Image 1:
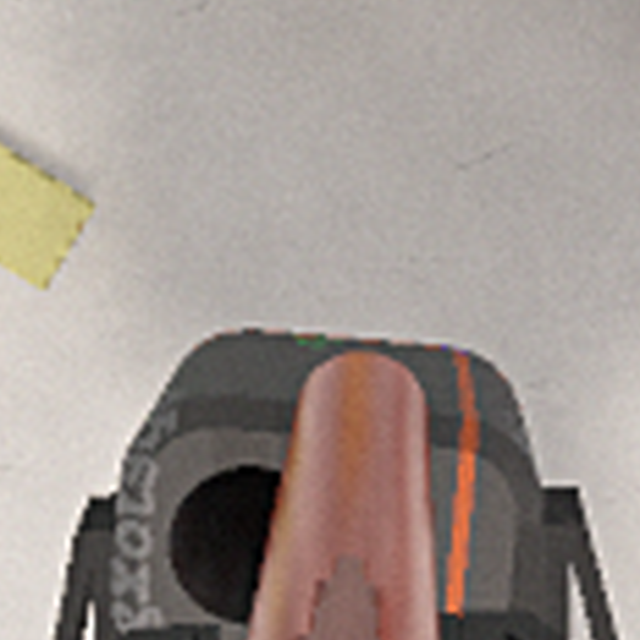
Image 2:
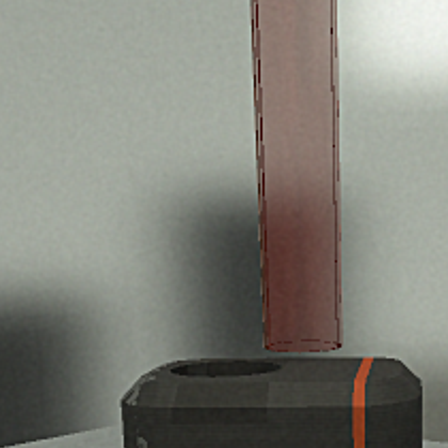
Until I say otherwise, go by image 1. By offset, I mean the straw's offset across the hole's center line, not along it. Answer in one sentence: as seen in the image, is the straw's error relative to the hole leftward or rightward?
Its error is rightward.
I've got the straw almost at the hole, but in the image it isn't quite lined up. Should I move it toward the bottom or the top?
bottom
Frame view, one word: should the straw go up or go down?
down
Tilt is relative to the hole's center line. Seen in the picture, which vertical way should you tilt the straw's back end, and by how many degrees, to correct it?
Up, 2°
